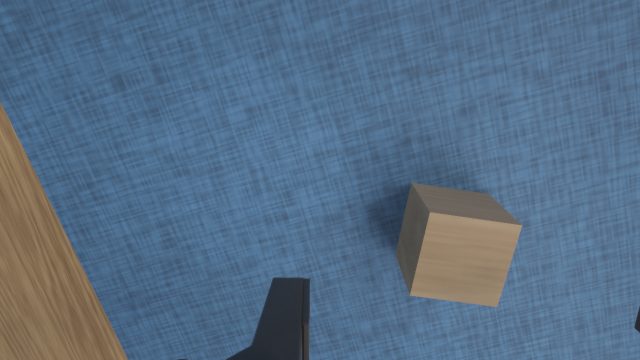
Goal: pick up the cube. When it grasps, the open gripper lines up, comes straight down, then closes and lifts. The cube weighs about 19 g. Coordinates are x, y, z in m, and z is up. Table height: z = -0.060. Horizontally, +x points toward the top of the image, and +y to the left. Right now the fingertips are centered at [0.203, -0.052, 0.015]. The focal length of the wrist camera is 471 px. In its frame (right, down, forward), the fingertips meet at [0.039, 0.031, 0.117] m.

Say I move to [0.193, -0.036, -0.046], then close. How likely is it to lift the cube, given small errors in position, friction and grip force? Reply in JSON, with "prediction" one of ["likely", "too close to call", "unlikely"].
{"prediction": "unlikely"}
